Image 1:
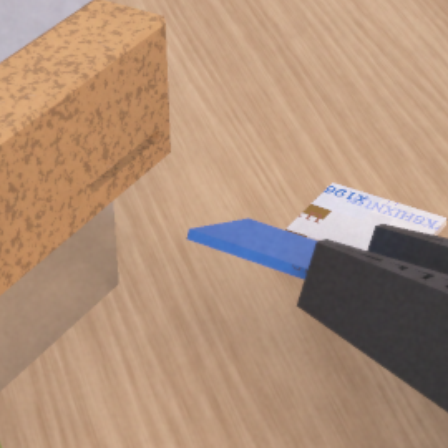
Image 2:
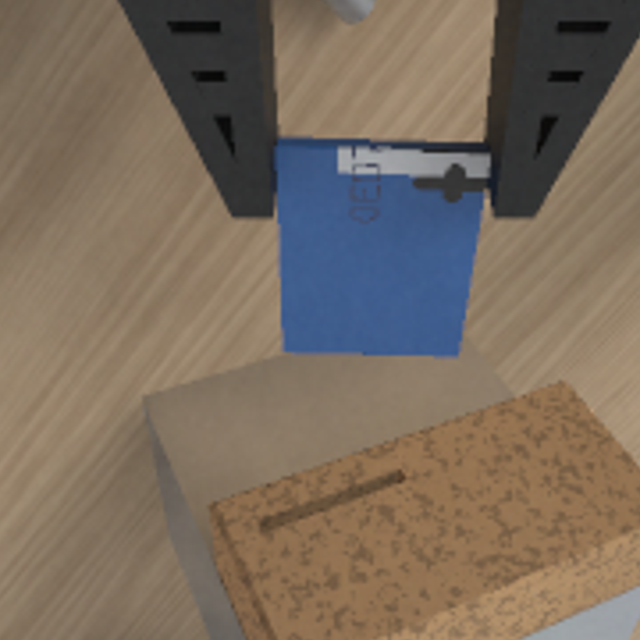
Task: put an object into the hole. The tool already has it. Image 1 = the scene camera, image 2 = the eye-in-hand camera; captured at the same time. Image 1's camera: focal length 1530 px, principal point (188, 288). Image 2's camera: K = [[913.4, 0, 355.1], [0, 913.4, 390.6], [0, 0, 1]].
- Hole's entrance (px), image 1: (125, 161)
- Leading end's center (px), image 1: (217, 228)
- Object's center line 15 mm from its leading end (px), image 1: (284, 250)
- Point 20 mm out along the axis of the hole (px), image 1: (208, 188)
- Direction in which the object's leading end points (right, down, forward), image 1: [-0.84, -0.30, 0.44]
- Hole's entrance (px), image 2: (333, 500)
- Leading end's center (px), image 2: (370, 350)
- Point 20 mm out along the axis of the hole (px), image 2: (336, 412)
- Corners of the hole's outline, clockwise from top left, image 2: (256, 520), (400, 468), (407, 480), (262, 533)
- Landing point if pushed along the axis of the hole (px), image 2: (363, 470)
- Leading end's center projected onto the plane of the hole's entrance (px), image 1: (107, 191)

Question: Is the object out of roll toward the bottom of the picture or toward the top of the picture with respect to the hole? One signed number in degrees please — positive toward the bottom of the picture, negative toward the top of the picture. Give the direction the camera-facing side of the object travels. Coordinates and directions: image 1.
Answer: -26

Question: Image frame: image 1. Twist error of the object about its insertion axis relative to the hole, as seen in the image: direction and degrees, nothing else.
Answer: clockwise 26°

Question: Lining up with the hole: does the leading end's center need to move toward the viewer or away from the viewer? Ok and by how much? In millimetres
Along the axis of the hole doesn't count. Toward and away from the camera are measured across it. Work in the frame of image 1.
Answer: 3 mm away

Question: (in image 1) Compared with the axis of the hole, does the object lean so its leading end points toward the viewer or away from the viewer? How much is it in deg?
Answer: 0°
